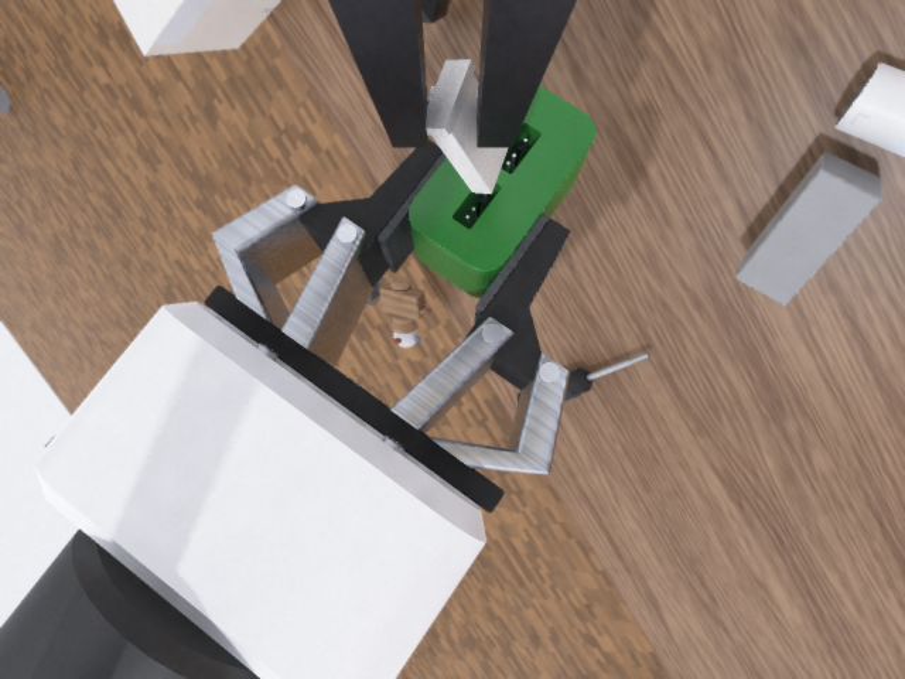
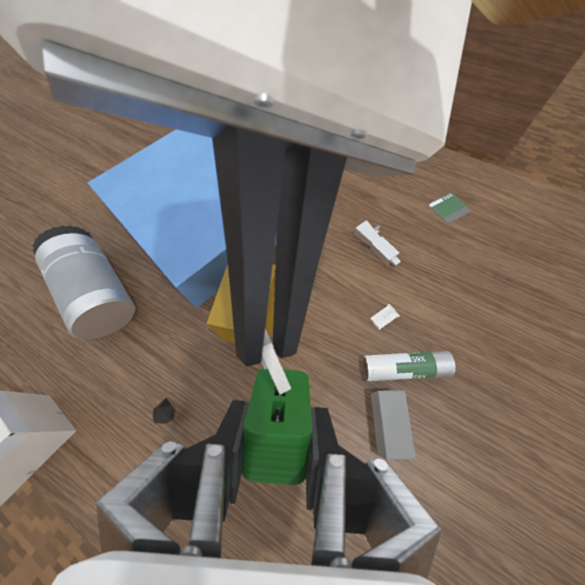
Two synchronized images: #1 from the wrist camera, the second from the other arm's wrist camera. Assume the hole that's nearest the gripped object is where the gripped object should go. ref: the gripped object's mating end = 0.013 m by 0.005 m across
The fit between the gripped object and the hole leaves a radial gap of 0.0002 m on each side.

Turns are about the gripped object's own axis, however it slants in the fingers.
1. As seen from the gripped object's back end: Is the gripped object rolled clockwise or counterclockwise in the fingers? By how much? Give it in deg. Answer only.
21.3 degrees clockwise
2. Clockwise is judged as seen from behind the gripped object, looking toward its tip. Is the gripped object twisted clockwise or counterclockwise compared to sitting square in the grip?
Clockwise
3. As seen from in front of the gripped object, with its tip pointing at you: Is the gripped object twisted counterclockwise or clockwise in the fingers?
Counterclockwise
